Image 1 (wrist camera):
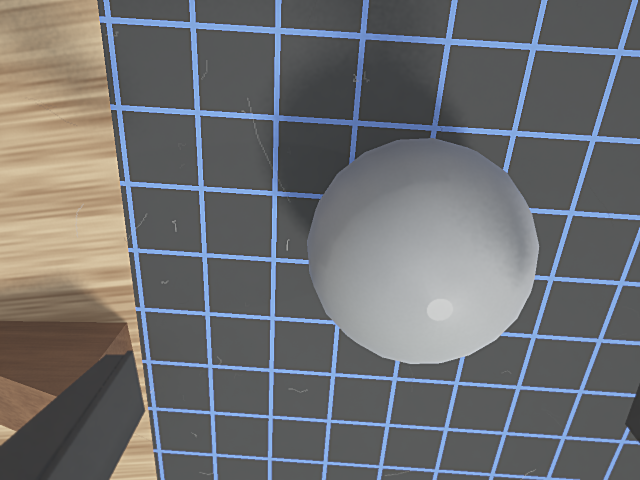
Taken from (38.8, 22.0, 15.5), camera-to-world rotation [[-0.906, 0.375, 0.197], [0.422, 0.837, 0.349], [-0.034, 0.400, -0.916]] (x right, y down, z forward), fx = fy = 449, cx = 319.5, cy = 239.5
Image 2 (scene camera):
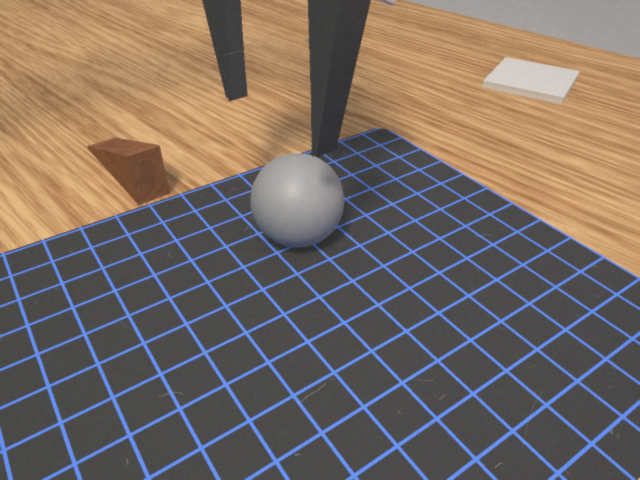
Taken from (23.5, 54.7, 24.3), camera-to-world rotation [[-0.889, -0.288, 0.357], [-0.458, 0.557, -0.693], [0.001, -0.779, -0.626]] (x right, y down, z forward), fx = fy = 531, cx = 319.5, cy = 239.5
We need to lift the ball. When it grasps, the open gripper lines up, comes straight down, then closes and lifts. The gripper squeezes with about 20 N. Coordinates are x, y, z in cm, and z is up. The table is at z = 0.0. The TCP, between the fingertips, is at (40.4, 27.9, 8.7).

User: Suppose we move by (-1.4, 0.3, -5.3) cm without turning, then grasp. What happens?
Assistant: It's held firmly, and lifts cleanly.

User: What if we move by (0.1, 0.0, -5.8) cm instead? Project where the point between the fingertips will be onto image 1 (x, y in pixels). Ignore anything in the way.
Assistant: (363, 257)
